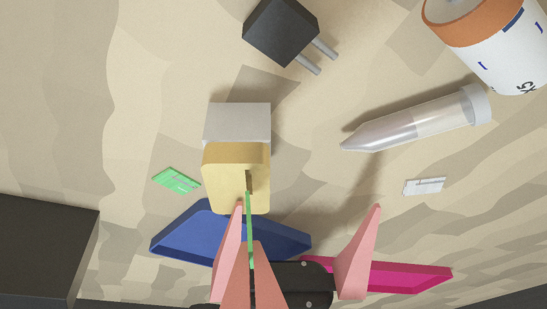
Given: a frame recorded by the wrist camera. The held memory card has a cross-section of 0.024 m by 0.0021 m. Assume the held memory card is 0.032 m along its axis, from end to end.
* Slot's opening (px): (249, 182)
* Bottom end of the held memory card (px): (248, 202)
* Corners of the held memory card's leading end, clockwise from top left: (245, 190), (249, 190), (251, 212), (247, 212)
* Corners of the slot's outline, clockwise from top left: (244, 169), (251, 169), (252, 194), (247, 194)
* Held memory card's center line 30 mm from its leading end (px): (251, 256)
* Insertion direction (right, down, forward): [-0.01, -0.78, 0.63]
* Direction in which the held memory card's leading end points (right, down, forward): [-0.10, -0.79, 0.61]
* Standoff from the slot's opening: 11.9 mm
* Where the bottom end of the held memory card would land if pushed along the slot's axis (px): (249, 183)
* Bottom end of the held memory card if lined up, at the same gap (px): (248, 201)
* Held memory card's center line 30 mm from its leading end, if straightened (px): (245, 256)
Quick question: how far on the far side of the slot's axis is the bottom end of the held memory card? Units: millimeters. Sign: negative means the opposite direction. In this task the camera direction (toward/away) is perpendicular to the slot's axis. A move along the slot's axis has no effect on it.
1.0
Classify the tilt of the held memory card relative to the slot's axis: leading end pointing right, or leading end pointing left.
Left
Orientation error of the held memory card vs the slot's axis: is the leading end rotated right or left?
Left
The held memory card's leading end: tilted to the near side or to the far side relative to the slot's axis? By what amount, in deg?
Near side, 1 degree
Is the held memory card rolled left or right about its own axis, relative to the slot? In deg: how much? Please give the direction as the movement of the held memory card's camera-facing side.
0 degrees
